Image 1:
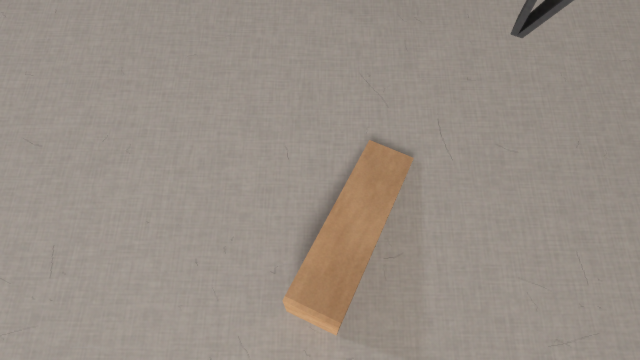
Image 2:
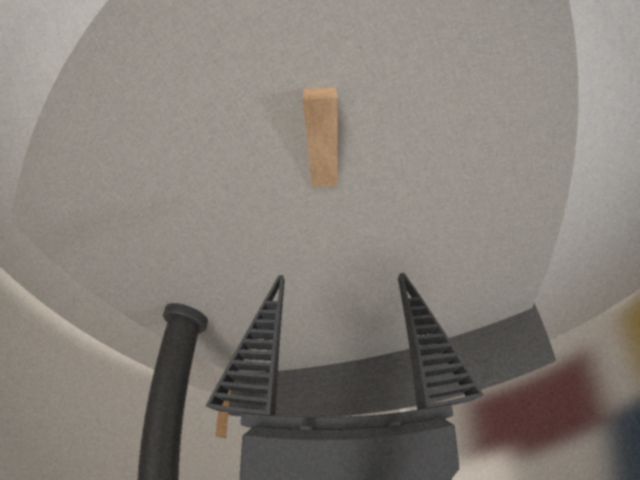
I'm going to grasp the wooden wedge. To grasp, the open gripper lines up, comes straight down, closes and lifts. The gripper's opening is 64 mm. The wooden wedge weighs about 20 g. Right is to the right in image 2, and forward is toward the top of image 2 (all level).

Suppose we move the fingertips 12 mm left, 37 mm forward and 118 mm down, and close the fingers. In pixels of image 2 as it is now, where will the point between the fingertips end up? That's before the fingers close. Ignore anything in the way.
(320, 127)

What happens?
It's held firmly, and lifts cleanly.

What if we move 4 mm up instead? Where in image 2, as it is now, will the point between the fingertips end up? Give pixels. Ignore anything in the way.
(342, 283)

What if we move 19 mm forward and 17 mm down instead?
(341, 231)
